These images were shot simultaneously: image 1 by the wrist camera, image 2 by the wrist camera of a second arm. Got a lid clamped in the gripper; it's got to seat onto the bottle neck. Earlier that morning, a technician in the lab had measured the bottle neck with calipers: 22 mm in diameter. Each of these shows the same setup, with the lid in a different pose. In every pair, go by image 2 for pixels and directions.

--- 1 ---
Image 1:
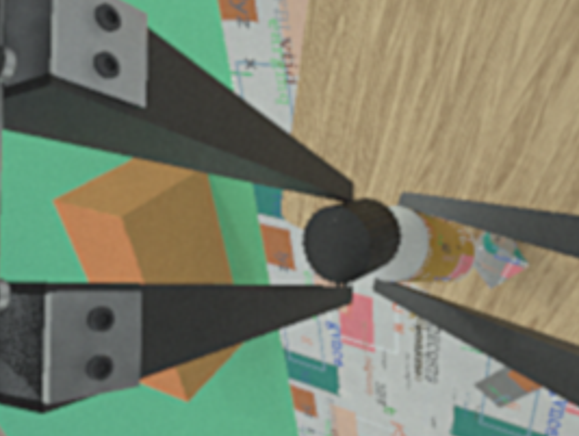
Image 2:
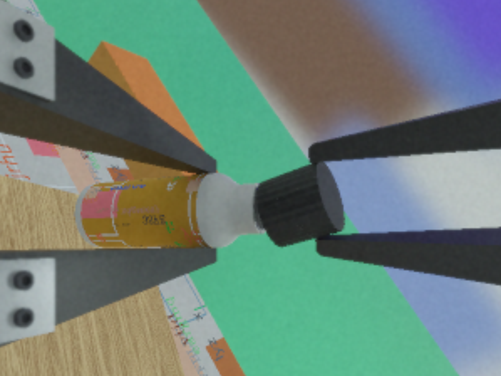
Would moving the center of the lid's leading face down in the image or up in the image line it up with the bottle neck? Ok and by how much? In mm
2 mm up
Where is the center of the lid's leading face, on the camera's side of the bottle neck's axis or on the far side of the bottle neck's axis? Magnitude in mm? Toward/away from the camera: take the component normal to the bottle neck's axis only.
3 mm to the camera's side
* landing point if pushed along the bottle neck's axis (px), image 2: (260, 214)
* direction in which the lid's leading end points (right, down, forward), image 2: [-0.83, 0.25, 0.50]

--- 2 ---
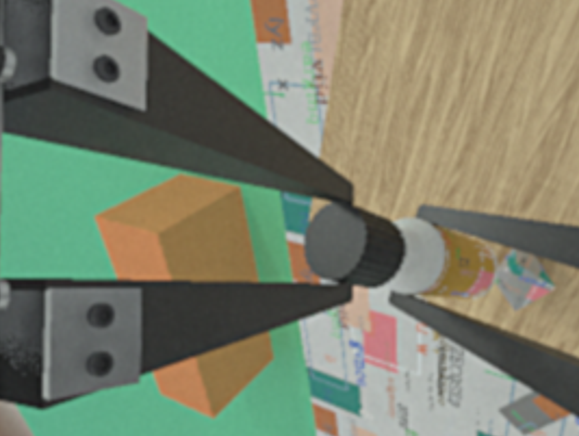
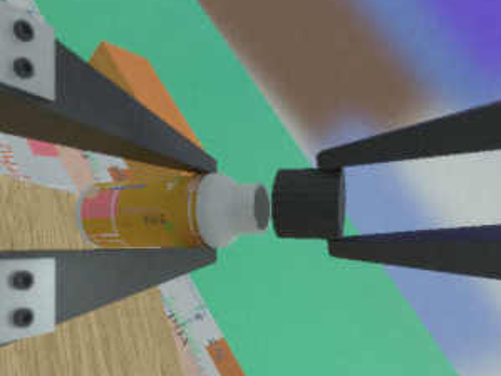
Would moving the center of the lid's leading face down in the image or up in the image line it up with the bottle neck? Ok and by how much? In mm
2 mm down
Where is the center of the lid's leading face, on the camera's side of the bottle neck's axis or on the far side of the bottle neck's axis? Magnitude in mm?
1 mm to the camera's side
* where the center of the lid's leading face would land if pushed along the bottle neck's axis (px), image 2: (261, 204)
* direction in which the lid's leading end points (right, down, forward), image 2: [-0.93, -0.04, 0.36]
